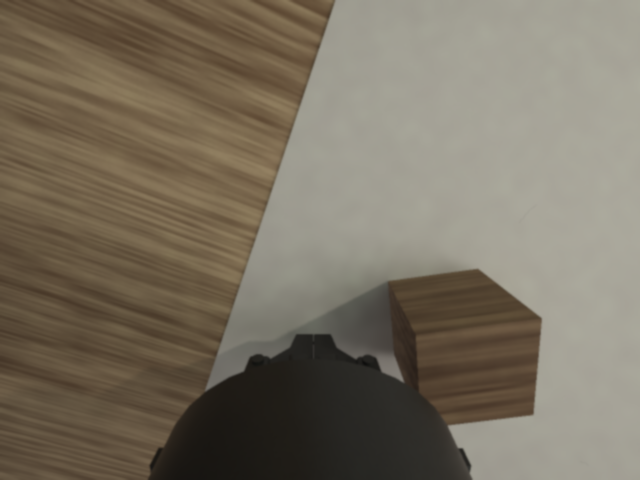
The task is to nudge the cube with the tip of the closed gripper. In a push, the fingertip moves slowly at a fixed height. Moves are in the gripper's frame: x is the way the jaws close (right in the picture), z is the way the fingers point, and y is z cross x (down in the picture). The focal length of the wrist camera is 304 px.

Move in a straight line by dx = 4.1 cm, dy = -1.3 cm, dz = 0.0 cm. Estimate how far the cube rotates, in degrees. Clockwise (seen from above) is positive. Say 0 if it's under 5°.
9
